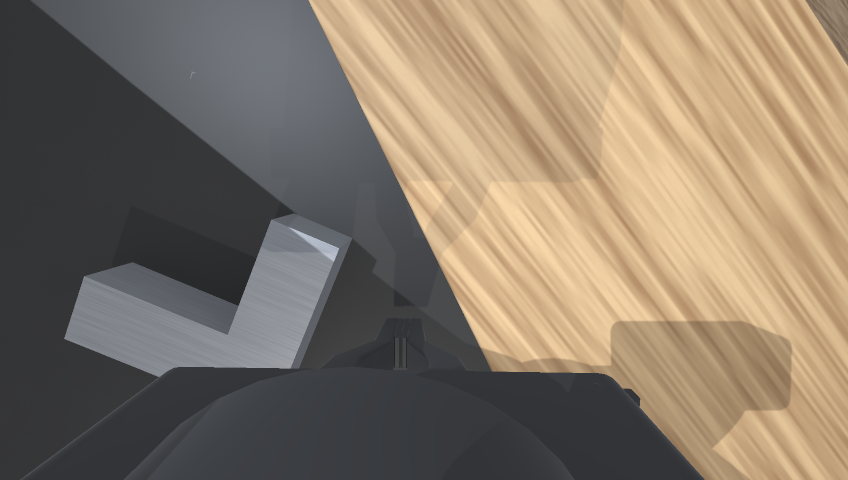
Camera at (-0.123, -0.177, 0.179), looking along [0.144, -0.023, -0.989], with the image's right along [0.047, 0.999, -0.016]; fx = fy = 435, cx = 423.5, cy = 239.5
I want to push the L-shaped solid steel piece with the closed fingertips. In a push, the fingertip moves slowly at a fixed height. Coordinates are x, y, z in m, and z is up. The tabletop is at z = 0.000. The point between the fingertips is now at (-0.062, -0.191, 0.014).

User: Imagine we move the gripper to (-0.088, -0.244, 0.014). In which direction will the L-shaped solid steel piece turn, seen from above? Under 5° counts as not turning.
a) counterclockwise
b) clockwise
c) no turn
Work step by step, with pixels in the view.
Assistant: The push goes from (404, 332) to (264, 272).
In the view, it goes mostly left.
The center of mass is at (231, 318).
The push's line passes above the center of mass.
Pushing left, above the center of mass, turns it counterclockwise.
Answer: a
